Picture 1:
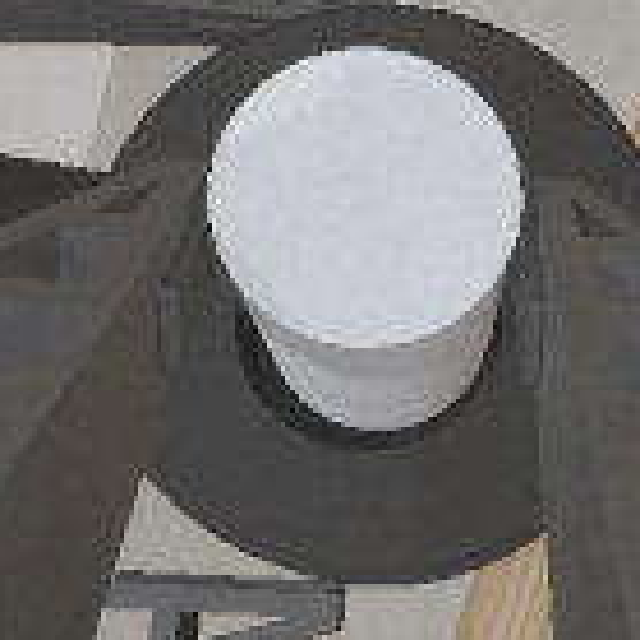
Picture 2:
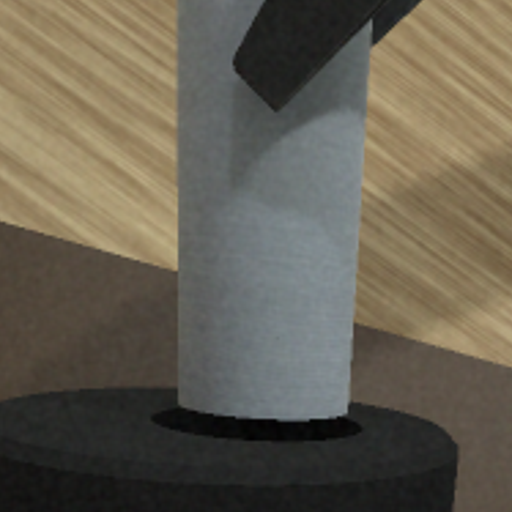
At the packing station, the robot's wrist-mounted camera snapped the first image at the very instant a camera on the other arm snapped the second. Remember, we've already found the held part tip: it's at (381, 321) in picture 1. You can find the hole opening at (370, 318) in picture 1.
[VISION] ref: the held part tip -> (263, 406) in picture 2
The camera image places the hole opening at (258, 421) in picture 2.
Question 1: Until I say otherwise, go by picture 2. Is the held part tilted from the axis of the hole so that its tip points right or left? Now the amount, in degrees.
0°

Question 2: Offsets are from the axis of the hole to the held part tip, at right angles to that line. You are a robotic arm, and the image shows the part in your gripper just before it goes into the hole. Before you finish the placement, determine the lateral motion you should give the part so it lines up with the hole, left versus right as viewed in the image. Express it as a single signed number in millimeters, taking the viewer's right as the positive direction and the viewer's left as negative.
-0.7 mm

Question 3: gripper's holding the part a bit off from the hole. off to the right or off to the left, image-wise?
to the right

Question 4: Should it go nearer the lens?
Yes
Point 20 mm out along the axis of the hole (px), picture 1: (362, 274)
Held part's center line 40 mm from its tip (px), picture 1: (370, 220)
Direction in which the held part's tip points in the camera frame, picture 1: [-0.16, 0.23, 0.96]
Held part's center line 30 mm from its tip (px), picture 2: (271, 163)
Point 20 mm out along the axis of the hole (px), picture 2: (262, 264)
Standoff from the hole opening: 2.0 mm
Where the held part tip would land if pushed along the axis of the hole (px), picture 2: (263, 420)
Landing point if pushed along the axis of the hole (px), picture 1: (381, 325)
